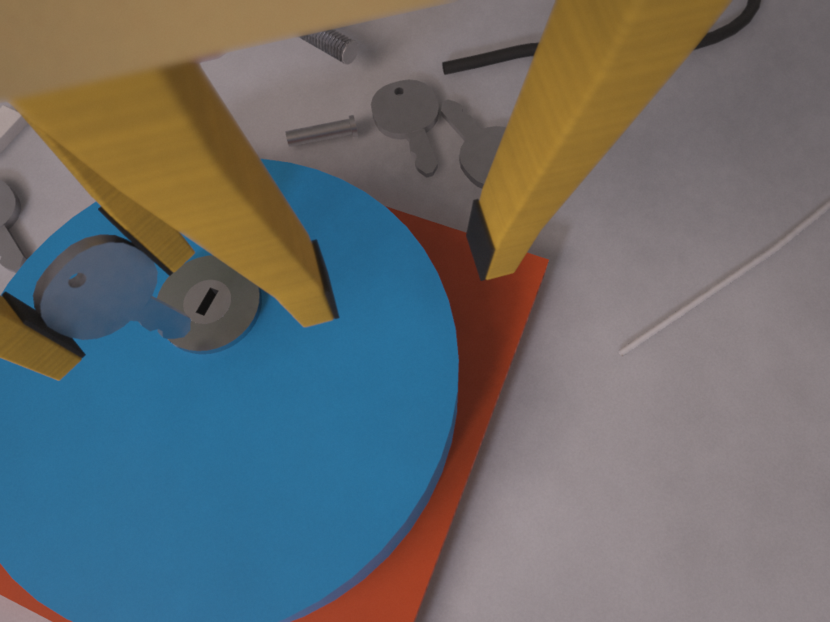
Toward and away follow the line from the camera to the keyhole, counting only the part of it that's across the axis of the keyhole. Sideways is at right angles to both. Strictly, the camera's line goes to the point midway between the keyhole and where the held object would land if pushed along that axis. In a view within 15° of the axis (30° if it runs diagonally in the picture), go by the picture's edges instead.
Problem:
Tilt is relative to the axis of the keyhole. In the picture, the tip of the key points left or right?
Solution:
right
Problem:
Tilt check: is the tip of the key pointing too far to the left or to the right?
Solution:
right
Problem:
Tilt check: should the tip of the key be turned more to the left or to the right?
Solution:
left
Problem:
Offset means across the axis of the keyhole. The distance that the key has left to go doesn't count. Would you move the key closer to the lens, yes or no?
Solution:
No
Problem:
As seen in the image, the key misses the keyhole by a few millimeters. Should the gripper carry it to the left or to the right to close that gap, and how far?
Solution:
To the right, 10.2 mm
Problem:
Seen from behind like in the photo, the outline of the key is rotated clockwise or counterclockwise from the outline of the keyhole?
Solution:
clockwise
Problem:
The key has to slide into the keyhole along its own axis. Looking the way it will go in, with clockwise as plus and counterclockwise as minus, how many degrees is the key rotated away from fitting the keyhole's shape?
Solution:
+21°
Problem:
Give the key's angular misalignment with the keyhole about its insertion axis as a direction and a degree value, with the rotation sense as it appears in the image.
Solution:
clockwise 21 deg
